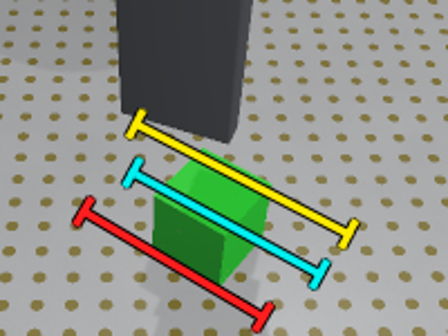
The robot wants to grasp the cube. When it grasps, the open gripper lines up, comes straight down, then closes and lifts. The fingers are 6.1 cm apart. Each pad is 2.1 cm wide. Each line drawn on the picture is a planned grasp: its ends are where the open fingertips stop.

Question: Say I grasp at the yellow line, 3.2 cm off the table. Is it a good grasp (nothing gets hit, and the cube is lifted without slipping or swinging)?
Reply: No
